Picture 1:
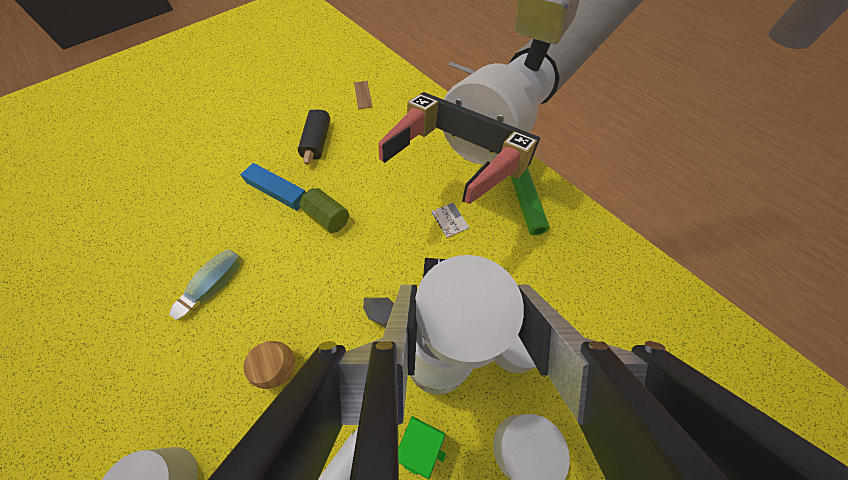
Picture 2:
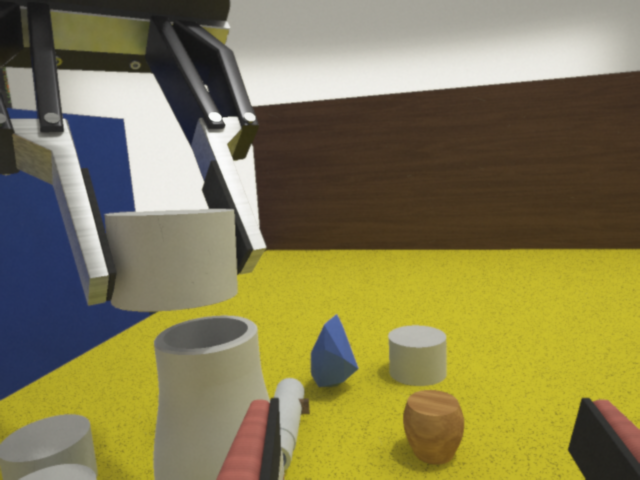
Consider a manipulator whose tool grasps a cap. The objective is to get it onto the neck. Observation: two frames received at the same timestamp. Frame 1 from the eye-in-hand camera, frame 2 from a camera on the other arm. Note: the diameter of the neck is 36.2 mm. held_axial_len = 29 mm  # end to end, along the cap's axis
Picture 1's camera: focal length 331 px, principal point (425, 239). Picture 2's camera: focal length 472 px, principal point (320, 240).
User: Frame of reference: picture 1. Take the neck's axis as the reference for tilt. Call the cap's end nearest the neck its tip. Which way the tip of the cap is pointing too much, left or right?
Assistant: It points too much to the right.
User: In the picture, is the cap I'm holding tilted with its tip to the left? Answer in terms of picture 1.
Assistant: No
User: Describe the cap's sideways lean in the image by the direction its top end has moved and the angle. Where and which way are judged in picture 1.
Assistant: Left, 4°
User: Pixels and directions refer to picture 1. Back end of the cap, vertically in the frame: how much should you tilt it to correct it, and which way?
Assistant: 3°, up
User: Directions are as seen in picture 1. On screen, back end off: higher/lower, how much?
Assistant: Lower, 3°
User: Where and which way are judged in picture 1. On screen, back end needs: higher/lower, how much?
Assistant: Higher, 3°
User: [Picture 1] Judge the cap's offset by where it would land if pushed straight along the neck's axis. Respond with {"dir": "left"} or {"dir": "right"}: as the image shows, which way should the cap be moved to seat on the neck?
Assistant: {"dir": "left"}
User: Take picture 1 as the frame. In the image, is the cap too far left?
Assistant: No
